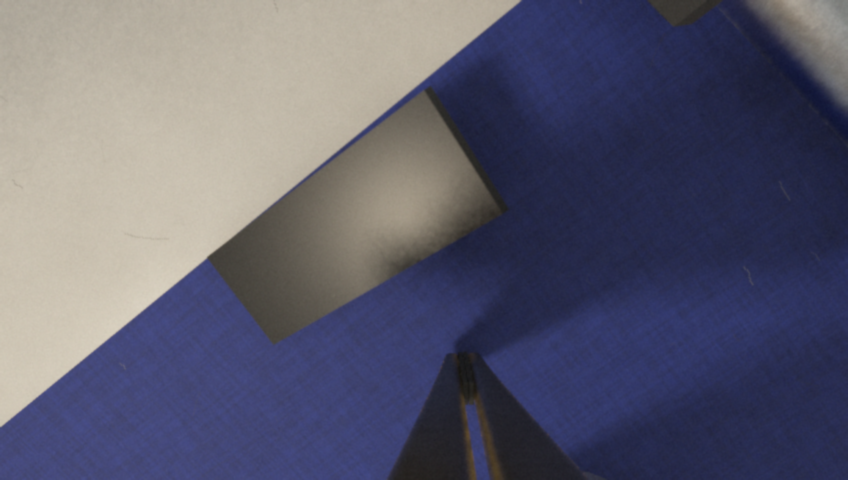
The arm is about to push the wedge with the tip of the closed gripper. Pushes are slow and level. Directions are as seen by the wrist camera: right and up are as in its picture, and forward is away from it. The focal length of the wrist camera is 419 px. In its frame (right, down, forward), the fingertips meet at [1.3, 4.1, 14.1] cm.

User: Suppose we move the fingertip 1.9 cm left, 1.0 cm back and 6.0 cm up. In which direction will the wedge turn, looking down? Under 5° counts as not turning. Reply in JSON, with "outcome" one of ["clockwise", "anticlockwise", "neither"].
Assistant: {"outcome": "anticlockwise"}
